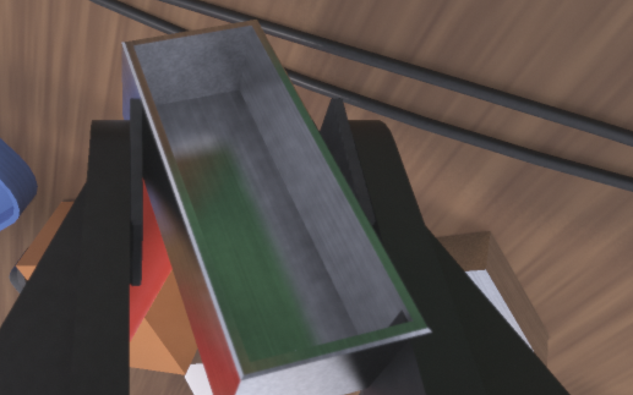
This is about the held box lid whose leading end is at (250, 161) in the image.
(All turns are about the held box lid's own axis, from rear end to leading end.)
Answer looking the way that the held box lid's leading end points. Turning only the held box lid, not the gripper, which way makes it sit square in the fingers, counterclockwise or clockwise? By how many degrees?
14° counterclockwise
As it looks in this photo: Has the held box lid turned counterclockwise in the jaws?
Yes
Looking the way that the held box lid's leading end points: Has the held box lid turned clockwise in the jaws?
Yes
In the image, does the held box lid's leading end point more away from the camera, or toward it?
Toward
